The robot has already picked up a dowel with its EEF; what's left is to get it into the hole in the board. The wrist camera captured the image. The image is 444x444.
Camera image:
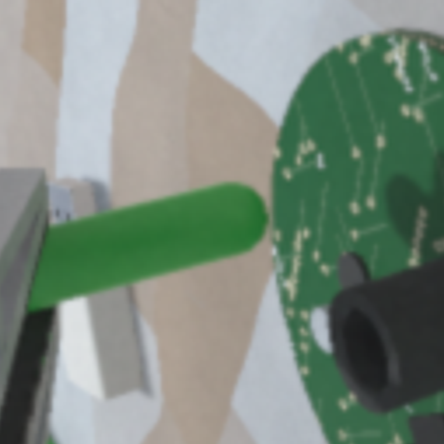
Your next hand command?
Tilt the dowel's rear end 6.4° toward the camera, pivoting on its tip. Move the dowel 17.6 mm down in the image and 11.4 mm toward the camera. Then guide it straight in.
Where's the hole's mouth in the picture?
(362, 351)
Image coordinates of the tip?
(265, 210)
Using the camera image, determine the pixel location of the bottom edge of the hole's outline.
(375, 392)
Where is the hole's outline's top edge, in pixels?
(349, 311)
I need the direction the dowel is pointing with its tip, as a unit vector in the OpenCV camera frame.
[0.91, -0.21, 0.37]
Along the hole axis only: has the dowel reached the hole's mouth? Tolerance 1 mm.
yes
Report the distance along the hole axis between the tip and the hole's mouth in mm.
0.2 mm
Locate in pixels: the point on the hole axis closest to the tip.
(360, 352)
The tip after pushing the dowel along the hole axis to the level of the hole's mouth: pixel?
(267, 209)
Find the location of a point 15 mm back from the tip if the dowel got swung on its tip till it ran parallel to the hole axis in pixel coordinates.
(144, 244)
